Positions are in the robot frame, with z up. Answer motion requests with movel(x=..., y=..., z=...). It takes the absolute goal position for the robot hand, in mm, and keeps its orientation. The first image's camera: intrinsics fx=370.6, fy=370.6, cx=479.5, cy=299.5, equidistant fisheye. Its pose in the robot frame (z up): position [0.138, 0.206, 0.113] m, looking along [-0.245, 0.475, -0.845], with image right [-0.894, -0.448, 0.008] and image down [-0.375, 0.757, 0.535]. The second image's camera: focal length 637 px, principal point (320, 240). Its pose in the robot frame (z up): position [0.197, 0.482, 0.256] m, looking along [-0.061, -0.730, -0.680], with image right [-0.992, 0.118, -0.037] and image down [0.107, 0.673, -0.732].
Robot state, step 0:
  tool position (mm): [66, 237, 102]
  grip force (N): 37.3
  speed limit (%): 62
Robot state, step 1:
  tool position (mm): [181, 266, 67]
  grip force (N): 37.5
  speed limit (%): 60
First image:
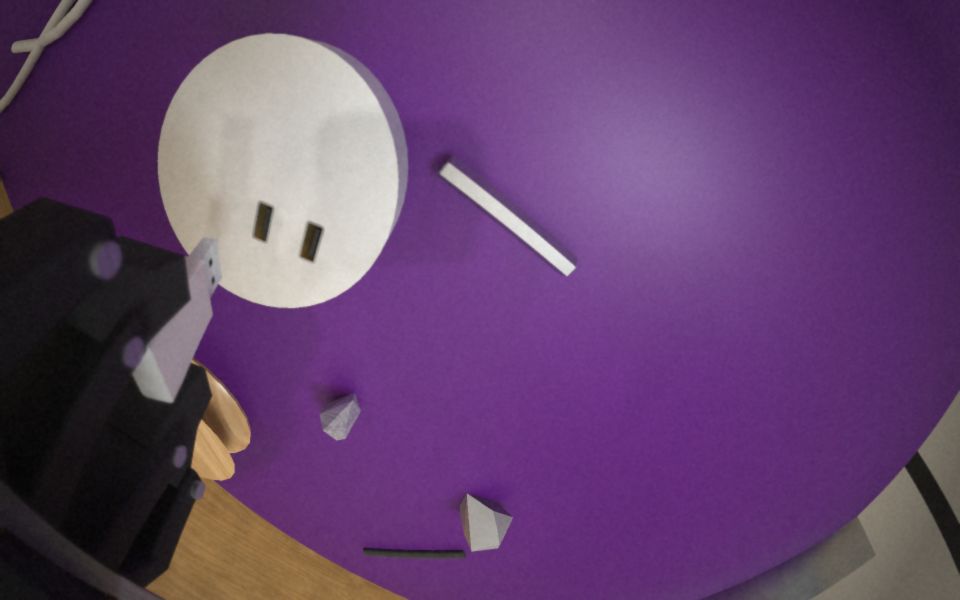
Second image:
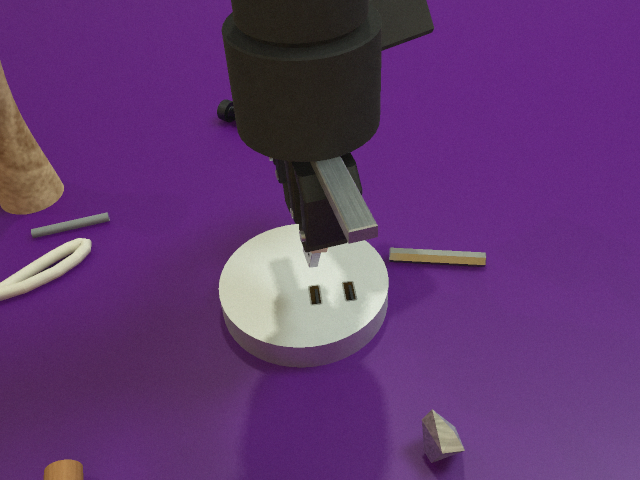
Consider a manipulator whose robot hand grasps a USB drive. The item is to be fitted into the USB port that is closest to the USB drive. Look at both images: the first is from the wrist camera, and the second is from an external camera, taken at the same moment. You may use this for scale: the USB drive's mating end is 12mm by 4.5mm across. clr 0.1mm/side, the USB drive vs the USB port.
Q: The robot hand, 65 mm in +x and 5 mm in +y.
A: movel(x=246, y=271, z=67)
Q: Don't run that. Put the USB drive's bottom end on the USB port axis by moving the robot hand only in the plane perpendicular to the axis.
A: movel(x=180, y=266, z=67)
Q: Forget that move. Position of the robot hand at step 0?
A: [66, 237, 102]
